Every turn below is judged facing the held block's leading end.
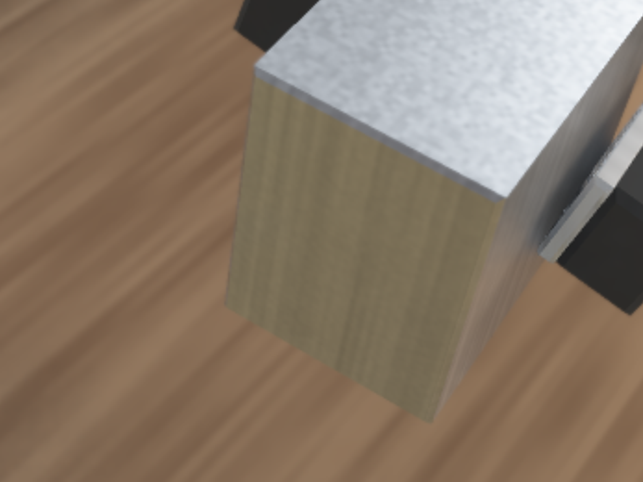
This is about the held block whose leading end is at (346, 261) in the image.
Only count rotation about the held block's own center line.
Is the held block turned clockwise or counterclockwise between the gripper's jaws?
Counterclockwise
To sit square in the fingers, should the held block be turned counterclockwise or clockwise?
Clockwise
